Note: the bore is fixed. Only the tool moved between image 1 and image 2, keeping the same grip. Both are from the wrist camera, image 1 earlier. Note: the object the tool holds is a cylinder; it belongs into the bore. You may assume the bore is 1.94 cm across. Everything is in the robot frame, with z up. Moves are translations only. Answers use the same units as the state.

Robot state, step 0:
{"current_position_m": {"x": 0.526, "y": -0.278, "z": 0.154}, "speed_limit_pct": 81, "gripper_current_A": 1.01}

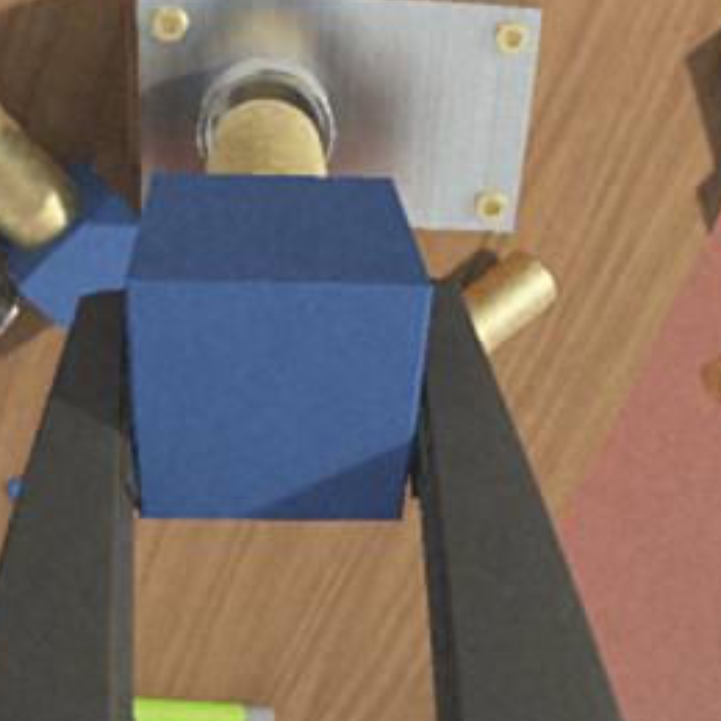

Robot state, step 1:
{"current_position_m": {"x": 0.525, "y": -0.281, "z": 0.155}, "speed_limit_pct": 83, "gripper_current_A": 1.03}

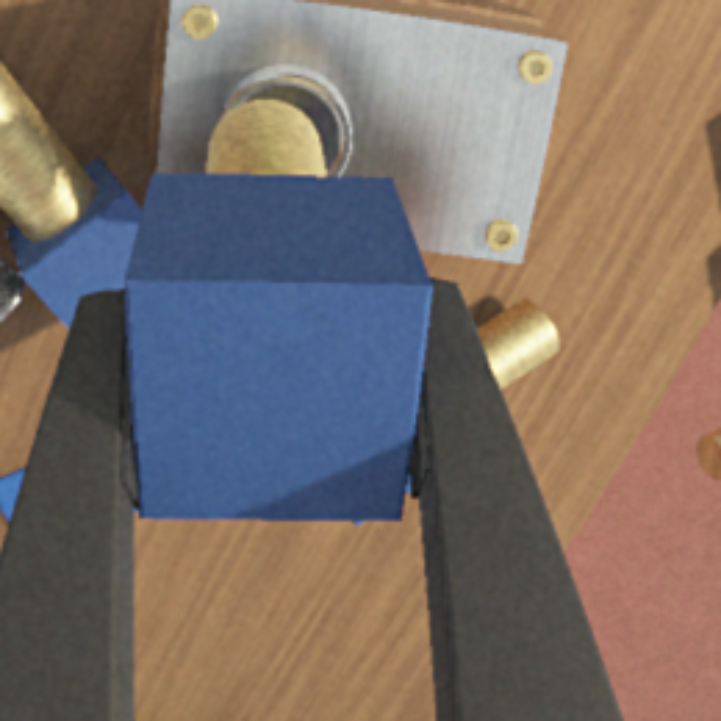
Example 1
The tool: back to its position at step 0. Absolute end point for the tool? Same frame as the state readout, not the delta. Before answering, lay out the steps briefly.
Now at {"x": 0.525, "y": -0.281, "z": 0.155}
Move by {"x": 0.001, "y": 0.003, "z": -0.001}
x: 0.525 + 0.001 = 0.526
y: -0.281 + 0.003 = -0.278
z: 0.155 - 0.001 = 0.154
Final answer: {"x": 0.526, "y": -0.278, "z": 0.154}
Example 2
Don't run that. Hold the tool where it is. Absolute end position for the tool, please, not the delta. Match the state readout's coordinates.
{"x": 0.525, "y": -0.281, "z": 0.155}
